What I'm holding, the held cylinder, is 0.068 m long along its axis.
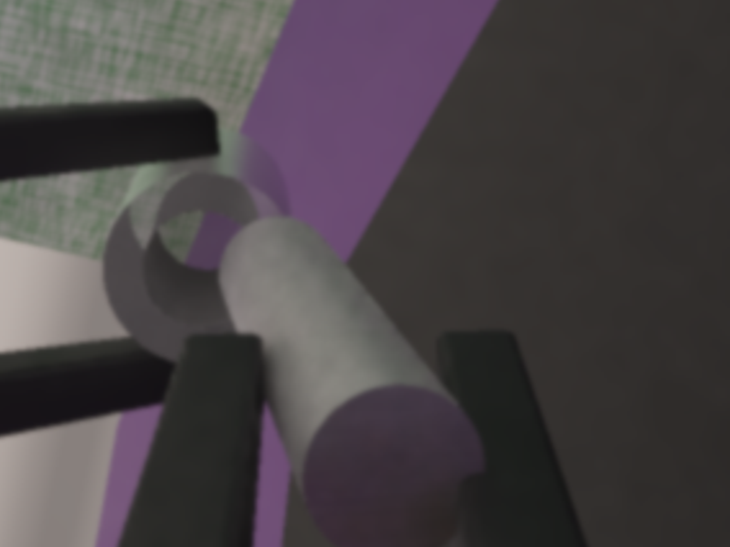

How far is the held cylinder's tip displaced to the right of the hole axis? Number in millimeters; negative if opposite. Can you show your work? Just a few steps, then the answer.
Leading end at (277, 273), hole at (201, 269)
Gap along the axis ≈ 1.6 mm
Pushed straight in, it lands at (277, 270)
Its miss has a component of 75.9 px right
Scale that way ≈ 9.32 px/mm
Offset = 75.9 / 9.32 = 8.1 mm
Final answer: 8.1
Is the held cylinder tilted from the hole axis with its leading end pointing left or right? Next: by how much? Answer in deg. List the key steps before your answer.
Leading end at (277, 273)
50 mm back along its center line: (352, 401)
If it were straight, that would be at (290, 403)
The difference has a component of 61.9 px right
At about 12.95 px/mm, that's 61.9 / 12.95 = 4.8 mm
Its tail end leans asin(4.8 / 50) = 6° that way, so its leading end points left
Final answer: 6° left
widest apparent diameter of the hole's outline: 118 px
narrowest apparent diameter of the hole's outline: 114 px
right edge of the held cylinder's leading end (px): (335, 271)
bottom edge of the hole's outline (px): (202, 326)
